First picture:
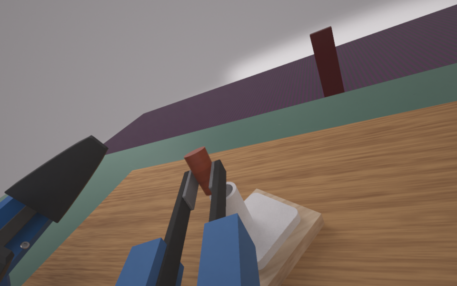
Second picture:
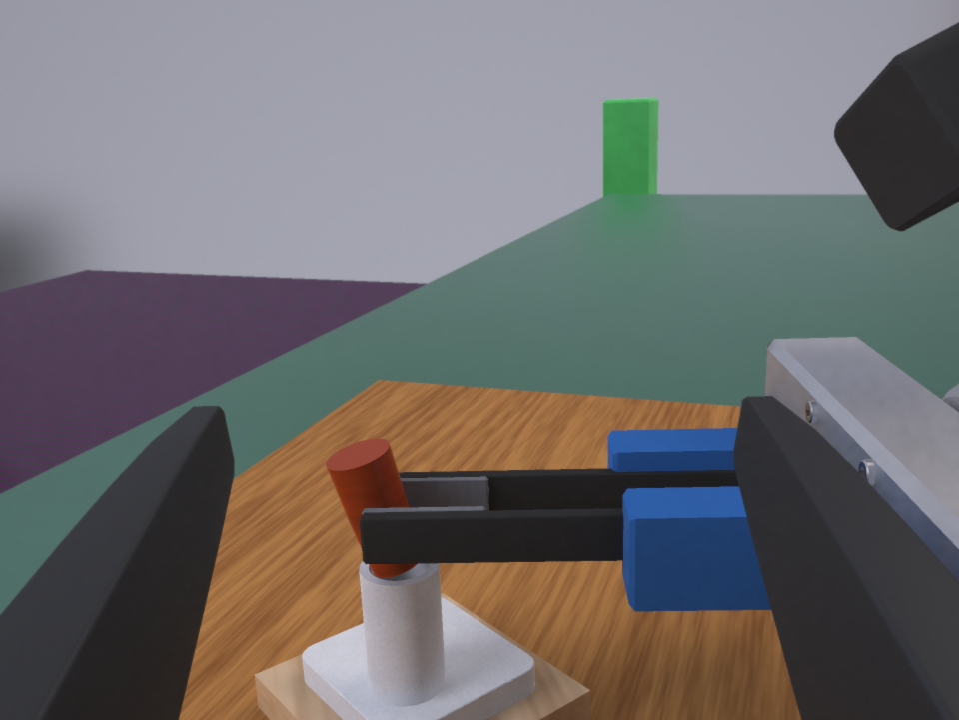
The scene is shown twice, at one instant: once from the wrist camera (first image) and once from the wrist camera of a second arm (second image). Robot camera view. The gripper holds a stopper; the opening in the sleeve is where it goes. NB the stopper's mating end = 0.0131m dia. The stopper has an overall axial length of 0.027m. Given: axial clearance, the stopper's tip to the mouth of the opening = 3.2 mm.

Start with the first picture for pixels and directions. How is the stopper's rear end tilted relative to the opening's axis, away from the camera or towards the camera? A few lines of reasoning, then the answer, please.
If it were straight, the stopper would be seen about 57° from end-on
It's seen about 71° from end-on
Its rear end leans 71 - 57 = 14° away from the camera, so its tip points towards the camera
Answer: away
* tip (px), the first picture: x=213, y=190
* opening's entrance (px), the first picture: x=222, y=191
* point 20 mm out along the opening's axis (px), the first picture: x=208, y=166
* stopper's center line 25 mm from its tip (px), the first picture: x=195, y=154
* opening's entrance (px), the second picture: x=399, y=565
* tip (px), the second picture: x=396, y=562
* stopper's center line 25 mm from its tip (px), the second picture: x=360, y=461
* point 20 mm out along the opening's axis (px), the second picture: x=393, y=482
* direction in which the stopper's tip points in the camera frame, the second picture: [0.28, 0.91, 0.31]
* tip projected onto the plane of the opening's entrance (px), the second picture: x=397, y=575
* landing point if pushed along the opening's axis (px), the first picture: x=216, y=194

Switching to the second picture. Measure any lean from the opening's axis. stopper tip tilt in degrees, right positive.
14

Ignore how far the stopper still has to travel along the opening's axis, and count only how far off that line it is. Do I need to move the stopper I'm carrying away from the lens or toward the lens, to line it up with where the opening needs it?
I need to move it away from the lens.

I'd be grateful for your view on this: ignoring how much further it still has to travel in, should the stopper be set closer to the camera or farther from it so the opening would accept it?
farther
